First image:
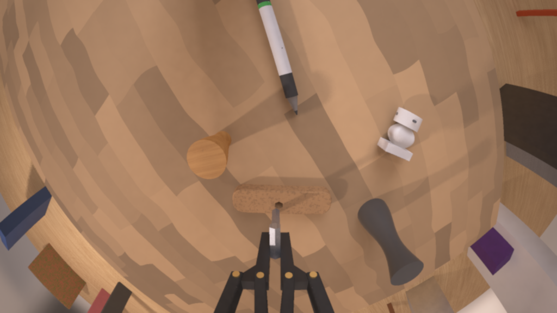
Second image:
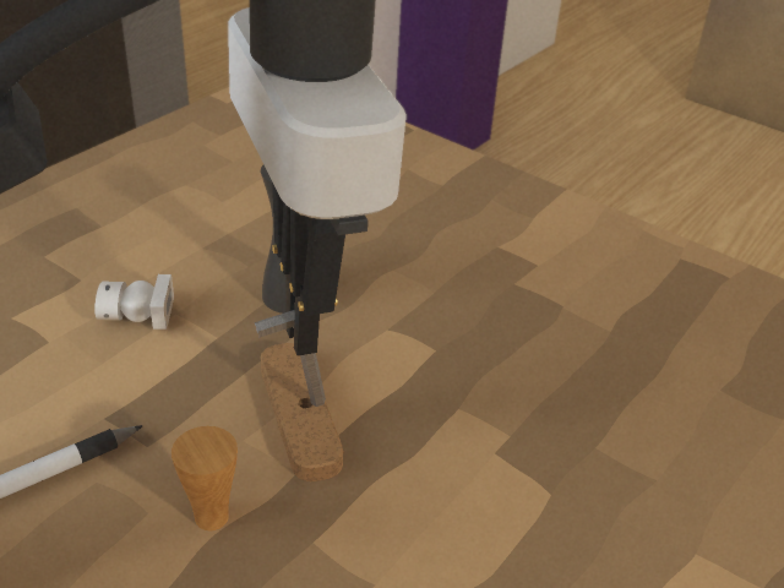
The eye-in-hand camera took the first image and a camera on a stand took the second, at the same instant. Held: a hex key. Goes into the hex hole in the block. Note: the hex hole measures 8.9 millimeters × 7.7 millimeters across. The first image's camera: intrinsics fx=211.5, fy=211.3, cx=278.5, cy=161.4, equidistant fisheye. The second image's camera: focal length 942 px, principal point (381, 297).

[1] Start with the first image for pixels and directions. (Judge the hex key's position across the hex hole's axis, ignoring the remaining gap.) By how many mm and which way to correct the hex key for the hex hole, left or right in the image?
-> 3 mm right

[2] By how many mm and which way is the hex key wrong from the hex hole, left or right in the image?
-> 3 mm left

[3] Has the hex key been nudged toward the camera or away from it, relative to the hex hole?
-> Away from it

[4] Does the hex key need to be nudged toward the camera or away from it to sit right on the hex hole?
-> Toward it

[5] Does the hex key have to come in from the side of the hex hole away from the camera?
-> Yes

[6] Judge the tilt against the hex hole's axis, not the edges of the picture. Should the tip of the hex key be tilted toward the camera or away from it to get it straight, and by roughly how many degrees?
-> Toward the camera, 9°

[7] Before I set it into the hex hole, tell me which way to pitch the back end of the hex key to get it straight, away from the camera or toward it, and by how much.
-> Away from the camera by 9°
